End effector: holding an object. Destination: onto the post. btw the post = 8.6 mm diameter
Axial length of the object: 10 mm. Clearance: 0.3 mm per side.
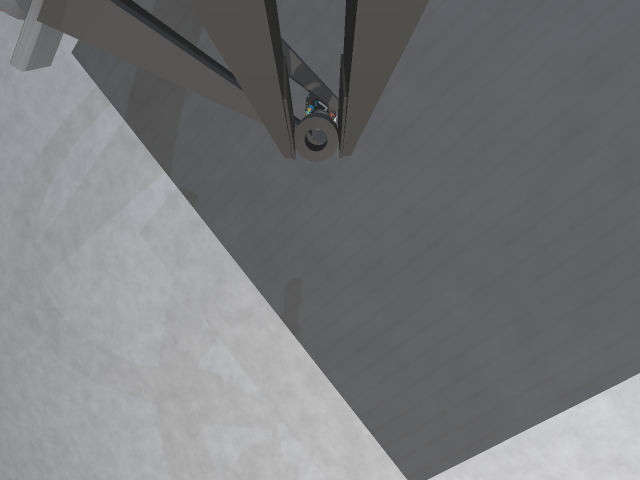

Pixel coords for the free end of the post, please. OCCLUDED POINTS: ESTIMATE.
[322, 133]

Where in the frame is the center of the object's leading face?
[317, 134]

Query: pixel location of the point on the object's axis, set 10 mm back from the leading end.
[316, 139]

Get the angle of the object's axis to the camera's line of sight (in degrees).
13°

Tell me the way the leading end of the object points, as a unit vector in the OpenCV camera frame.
[0.05, -0.46, 0.89]

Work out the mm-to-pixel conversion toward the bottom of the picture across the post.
2.4

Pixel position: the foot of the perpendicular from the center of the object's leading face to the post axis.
[322, 134]

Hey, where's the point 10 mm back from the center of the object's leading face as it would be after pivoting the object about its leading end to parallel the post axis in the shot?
[317, 139]

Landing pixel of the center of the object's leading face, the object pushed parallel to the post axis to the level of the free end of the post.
[317, 133]

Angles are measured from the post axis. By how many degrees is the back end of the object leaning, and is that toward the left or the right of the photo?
4°, toward the left.

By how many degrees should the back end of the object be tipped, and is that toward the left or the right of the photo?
4°, toward the right.

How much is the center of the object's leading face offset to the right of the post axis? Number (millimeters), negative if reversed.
-2.0
